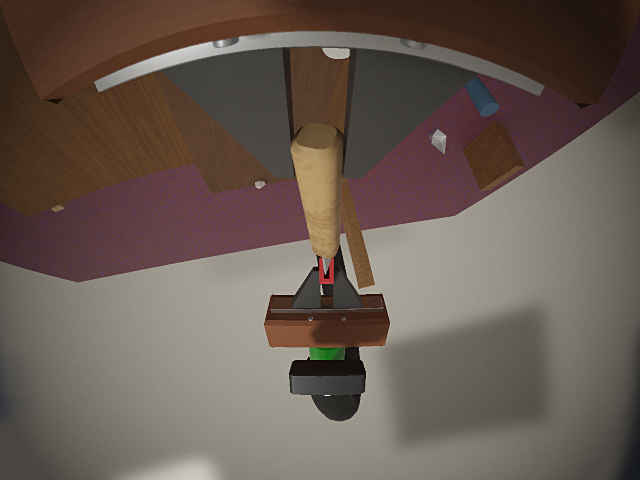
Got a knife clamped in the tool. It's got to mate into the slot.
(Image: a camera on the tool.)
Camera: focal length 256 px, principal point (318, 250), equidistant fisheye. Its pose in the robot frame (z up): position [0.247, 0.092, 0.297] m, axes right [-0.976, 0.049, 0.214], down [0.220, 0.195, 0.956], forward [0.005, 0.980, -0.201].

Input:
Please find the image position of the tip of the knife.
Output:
(327, 267)
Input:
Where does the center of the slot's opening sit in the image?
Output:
(326, 270)
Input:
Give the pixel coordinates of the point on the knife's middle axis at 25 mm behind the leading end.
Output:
(326, 255)
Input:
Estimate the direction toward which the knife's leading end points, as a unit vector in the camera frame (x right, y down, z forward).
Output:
[0.06, 0.36, 0.93]
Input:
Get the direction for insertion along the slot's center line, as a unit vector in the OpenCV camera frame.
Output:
[0.03, 0.16, 0.99]
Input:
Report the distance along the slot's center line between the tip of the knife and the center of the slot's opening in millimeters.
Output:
Can't tell exactly from nearly end-on: roughly 30 to 54 mm. A look from the side would help.
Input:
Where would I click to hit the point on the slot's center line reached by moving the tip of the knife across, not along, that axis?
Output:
(326, 265)
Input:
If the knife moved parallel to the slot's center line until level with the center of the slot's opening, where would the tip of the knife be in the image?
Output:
(327, 272)
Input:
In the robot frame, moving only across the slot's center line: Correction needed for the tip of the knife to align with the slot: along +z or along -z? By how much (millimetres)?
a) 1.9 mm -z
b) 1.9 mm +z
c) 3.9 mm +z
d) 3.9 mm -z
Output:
a
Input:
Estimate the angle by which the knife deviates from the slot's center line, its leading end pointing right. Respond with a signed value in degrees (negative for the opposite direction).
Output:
2
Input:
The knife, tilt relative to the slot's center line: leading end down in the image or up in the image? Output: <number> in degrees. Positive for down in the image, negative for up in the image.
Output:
12
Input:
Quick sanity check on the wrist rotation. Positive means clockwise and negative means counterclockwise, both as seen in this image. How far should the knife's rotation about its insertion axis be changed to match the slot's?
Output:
-19°
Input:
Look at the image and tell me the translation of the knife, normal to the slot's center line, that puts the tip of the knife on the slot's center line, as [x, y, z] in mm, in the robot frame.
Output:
[0.3, -0.1, -1.9]
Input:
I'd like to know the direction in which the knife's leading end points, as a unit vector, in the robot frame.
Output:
[0.03, 0.98, 0.17]
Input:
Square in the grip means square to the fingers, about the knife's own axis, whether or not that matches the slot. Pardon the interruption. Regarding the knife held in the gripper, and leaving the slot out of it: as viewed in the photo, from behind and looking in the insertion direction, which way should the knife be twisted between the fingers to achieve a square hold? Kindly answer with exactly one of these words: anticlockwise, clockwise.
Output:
anticlockwise
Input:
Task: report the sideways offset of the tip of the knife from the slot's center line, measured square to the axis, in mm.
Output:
1.9
